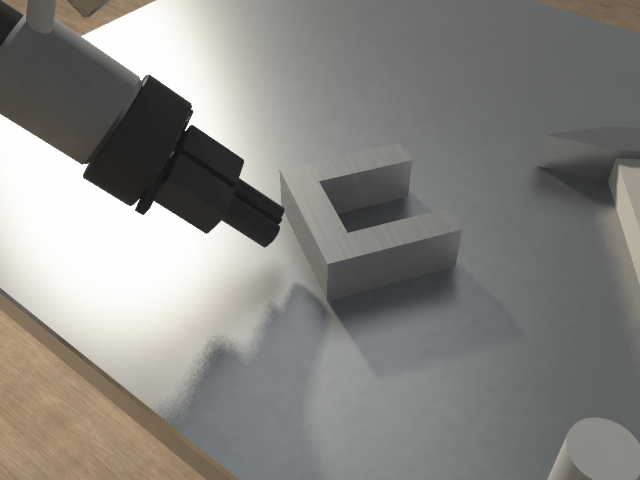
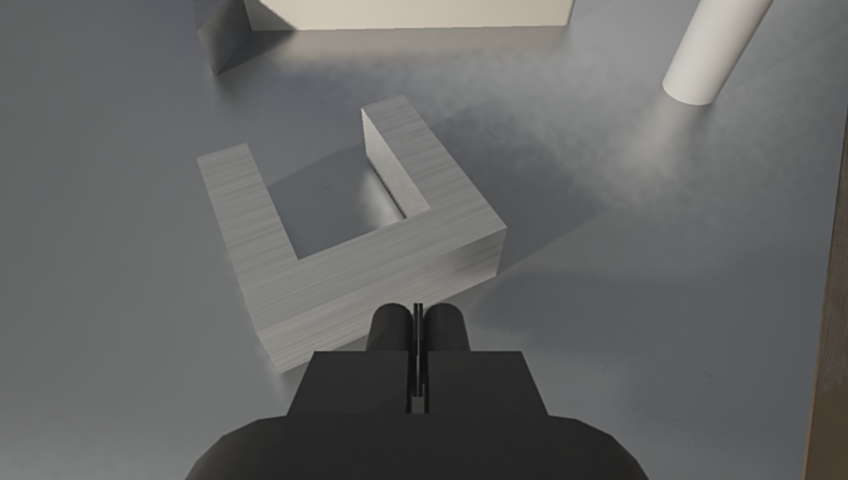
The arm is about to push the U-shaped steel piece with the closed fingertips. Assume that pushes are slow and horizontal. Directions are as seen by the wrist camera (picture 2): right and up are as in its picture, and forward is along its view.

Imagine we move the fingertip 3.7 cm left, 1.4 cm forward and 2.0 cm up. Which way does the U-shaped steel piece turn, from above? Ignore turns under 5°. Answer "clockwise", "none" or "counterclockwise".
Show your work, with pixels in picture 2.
The push goes from (418, 327) to (315, 266).
In picture 2, it goes mostly left.
The center of mass is at (355, 230). Projected to the push's height, it's at (352, 213).
The push's line passes below the center of mass.
Pushing left, below the center of mass, turns it clockwise.
Answer: clockwise
